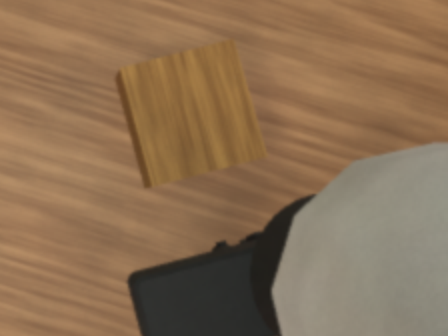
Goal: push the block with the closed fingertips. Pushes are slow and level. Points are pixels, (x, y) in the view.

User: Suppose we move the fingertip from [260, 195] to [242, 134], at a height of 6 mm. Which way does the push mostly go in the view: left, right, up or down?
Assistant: up

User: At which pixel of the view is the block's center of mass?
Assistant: [187, 116]

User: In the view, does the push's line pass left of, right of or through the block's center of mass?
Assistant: Right of it

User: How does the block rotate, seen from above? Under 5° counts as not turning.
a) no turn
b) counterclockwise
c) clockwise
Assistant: b
